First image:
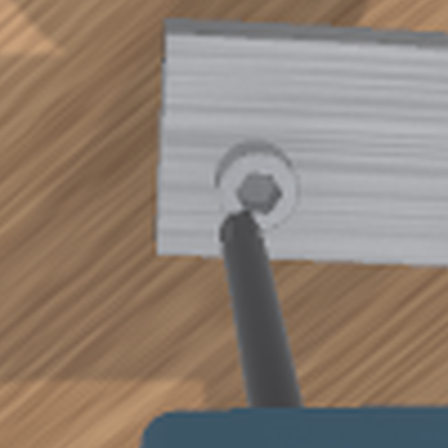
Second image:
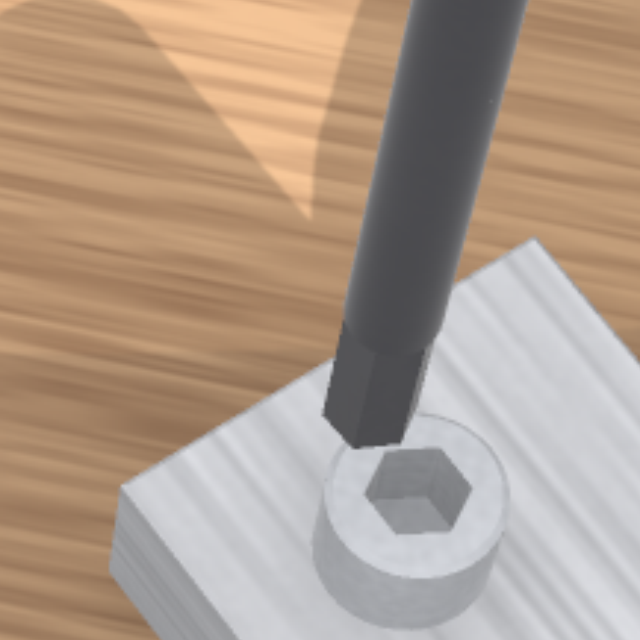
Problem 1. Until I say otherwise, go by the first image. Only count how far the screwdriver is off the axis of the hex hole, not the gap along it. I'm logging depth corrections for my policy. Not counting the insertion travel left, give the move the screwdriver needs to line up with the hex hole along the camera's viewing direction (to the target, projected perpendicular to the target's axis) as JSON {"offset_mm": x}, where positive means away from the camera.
{"offset_mm": -1.4}

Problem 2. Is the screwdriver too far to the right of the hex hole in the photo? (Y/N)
N

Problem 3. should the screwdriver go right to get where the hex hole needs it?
yes

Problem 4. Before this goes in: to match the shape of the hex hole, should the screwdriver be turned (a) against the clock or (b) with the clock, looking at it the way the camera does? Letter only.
b

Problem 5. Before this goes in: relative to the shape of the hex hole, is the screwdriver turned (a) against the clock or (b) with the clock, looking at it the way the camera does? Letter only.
a
